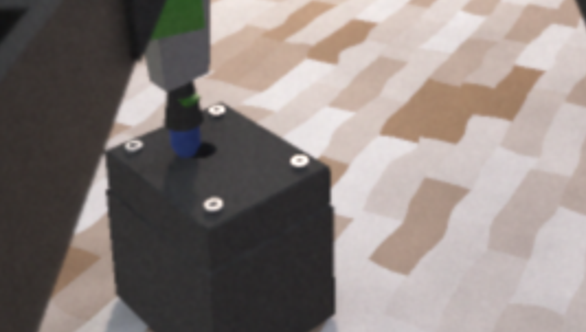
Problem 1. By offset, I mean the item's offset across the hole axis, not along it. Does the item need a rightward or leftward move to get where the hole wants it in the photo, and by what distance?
Rightward, 4 mm
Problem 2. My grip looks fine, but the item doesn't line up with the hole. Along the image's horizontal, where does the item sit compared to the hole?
To the left of it.
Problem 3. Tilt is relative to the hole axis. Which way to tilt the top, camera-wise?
Away from the camera.
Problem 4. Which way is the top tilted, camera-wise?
Toward the camera.
